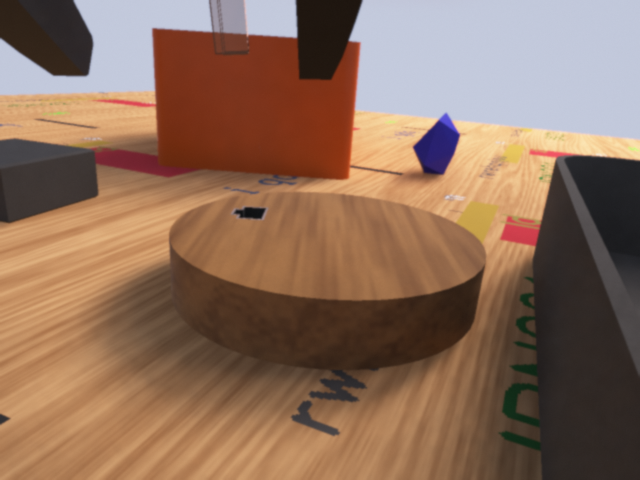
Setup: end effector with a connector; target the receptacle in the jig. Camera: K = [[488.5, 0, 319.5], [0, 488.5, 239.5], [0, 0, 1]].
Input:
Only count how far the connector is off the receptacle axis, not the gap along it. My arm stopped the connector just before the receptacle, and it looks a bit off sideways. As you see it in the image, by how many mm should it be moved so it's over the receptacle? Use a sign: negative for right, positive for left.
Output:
-5 mm
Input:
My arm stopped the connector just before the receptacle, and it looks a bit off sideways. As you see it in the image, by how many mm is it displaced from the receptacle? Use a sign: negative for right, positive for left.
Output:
+5 mm
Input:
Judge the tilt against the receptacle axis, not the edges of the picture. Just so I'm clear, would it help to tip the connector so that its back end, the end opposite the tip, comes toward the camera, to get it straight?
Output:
No
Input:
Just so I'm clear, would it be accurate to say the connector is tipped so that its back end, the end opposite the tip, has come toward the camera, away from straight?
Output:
Yes
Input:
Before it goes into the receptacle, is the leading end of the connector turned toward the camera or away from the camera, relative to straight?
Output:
away
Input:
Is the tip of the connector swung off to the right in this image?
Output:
Yes.
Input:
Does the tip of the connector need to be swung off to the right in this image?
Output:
No.
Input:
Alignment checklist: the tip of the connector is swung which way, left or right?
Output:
right
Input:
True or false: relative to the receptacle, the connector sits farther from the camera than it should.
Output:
False
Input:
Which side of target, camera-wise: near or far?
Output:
Near.
